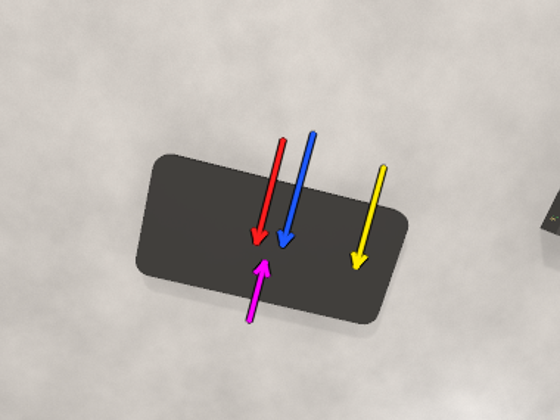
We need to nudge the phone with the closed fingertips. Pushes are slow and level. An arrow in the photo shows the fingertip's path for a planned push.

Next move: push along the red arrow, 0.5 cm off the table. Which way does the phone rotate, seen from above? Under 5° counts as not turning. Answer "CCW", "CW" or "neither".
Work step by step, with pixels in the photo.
The push goes from [283, 140] to [256, 242].
In the photo, it goes mostly down.
The center of mass is at [270, 242].
The push's line passes left of the center of mass.
Pushing down, left of the center of mass, turns it counterclockwise.
Answer: CCW
